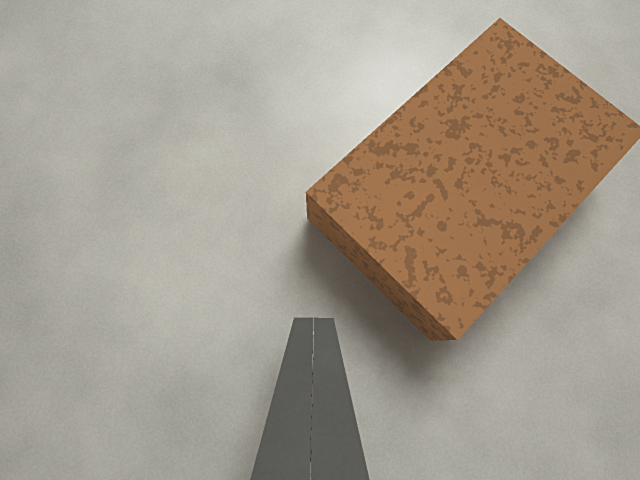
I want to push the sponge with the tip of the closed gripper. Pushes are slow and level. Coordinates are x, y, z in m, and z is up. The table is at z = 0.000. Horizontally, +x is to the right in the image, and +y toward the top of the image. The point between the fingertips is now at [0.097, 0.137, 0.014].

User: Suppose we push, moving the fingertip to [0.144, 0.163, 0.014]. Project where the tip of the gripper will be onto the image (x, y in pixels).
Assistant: [445, 254]

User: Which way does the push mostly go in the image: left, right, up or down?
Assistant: right

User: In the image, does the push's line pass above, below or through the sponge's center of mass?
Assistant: Below it

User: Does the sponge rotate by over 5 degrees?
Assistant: Yes
